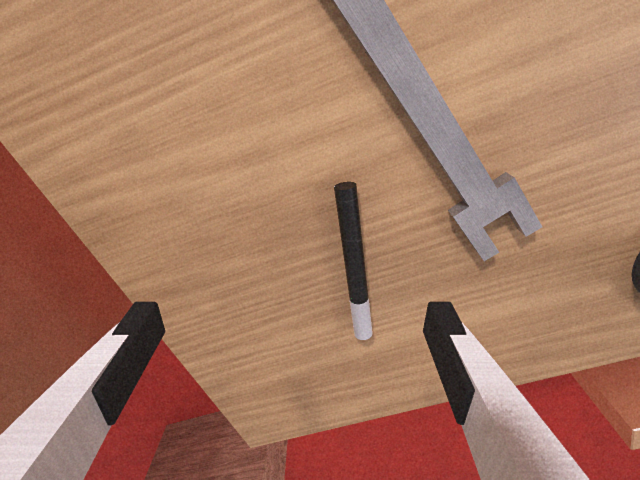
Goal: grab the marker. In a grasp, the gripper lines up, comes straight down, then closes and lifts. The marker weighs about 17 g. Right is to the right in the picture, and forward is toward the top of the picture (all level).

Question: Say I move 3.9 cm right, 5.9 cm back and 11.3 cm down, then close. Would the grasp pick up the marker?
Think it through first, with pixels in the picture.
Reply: Open fingertips: (289, 276) and (424, 276)
Their height above the table: 2.1 cm
Way in: clear.
Between the pads: nothing. They close 0.5 cm short of it.
Answer: No.

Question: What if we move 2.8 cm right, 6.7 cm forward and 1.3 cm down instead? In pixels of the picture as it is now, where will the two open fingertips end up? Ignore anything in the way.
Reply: (217, 134) and (528, 134)

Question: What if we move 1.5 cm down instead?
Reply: (176, 293) and (415, 293)
